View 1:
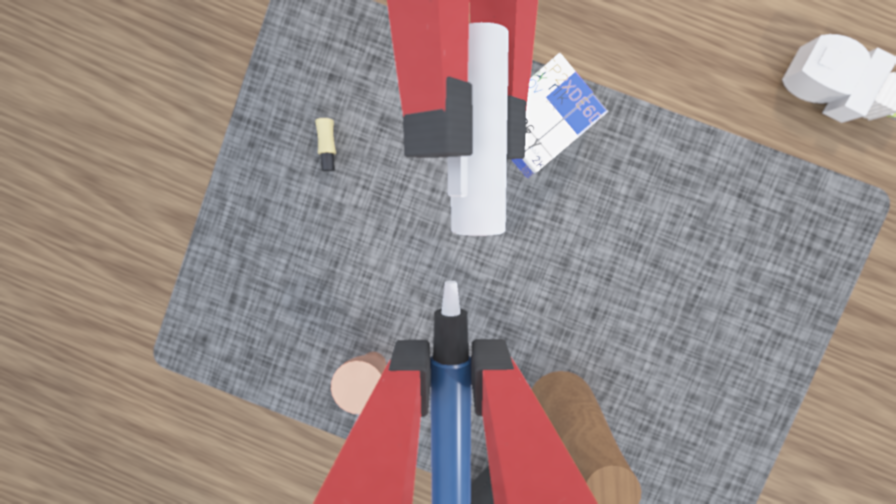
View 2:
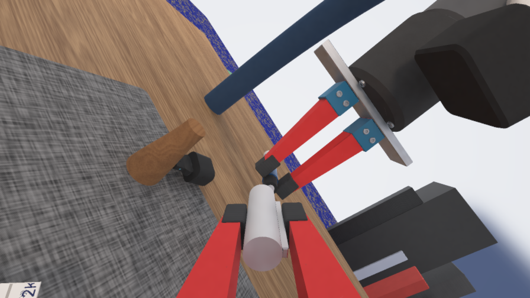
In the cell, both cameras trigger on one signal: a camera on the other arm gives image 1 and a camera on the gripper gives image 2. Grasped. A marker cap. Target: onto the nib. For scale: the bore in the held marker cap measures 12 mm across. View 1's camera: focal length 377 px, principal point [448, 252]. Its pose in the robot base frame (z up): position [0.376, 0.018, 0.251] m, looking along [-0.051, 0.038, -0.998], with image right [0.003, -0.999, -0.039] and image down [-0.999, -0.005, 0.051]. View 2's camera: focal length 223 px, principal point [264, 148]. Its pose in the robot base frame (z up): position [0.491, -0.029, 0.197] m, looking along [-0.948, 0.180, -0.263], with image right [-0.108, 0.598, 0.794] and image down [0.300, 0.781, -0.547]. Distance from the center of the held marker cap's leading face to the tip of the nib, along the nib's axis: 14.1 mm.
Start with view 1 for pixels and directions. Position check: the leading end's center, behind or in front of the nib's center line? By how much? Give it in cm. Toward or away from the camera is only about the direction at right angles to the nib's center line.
0.13 cm behind
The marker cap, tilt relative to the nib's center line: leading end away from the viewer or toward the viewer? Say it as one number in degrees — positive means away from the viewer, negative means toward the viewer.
1
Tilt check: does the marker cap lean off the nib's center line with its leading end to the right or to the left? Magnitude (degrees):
1 deg right
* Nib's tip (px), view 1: [450, 282]
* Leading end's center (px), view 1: [478, 231]
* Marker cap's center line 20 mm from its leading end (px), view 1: [478, 156]
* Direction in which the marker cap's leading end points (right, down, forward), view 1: [0.02, 0.98, 0.20]
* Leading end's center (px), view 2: [261, 195]
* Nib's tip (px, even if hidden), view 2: [270, 194]
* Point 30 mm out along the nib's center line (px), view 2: [271, 218]
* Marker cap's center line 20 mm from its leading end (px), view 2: [262, 213]
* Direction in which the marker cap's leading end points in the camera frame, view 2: [-0.02, -0.23, 0.97]
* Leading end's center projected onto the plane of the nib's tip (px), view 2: [262, 186]
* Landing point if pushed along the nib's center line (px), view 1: [477, 281]
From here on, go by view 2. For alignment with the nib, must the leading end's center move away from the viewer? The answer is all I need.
Yes
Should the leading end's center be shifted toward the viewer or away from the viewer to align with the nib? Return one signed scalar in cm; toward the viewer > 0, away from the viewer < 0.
-0.52
